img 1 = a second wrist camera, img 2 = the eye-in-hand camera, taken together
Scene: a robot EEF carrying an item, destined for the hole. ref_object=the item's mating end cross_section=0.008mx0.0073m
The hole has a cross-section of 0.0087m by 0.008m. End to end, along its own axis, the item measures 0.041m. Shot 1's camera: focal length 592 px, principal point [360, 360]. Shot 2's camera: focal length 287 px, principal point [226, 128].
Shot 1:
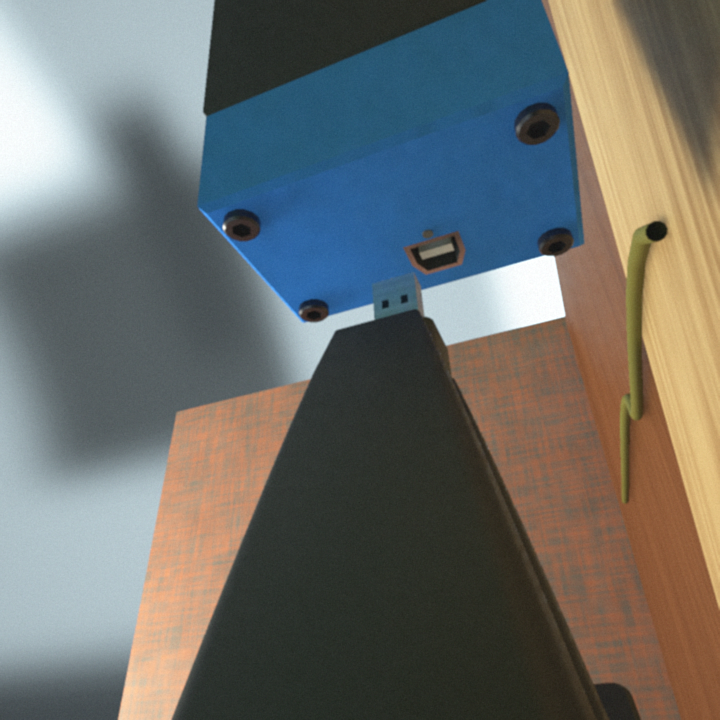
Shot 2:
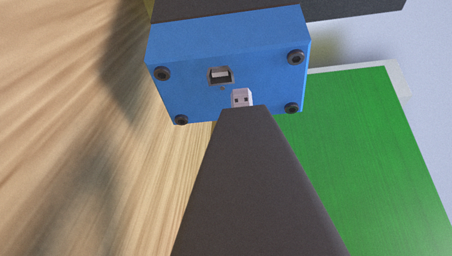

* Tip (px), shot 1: [399, 288]
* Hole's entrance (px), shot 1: [437, 254]
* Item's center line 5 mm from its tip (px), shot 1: [401, 310]
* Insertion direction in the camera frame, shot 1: [-0.06, -0.87, 0.49]
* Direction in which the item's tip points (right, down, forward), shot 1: [-0.04, -0.84, 0.54]
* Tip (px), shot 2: [241, 94]
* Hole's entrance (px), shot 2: [220, 75]
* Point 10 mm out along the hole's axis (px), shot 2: [220, 94]
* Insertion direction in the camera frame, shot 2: [-0.03, -0.80, 0.59]
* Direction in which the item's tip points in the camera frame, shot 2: [-0.04, -0.84, 0.54]
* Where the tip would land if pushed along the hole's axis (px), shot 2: [239, 79]
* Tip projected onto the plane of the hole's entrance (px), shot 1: [395, 255]
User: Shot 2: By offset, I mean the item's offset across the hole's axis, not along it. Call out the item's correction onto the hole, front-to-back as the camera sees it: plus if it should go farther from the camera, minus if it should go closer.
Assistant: -2.7 mm
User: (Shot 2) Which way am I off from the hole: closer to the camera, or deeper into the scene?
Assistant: Deeper into the scene.
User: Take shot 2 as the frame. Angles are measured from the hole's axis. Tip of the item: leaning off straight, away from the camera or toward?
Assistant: Toward
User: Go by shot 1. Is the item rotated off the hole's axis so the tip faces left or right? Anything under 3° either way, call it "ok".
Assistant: ok
